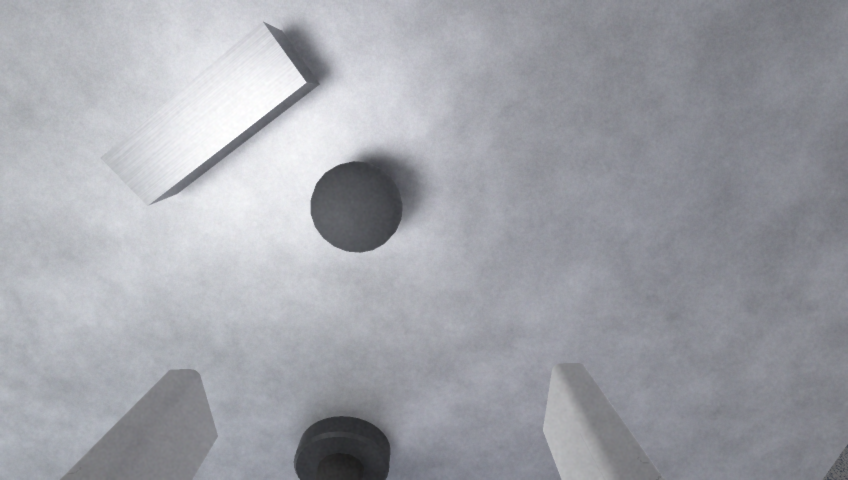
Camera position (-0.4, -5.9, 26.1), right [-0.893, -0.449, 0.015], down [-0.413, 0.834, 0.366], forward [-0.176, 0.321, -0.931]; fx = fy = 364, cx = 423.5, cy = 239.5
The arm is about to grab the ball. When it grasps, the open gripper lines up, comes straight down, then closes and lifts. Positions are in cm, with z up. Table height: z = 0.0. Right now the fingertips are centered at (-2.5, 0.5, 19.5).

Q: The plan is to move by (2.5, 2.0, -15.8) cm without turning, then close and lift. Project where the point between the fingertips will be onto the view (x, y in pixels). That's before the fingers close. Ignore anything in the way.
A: (356, 220)

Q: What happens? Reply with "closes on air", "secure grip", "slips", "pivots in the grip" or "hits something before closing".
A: secure grip
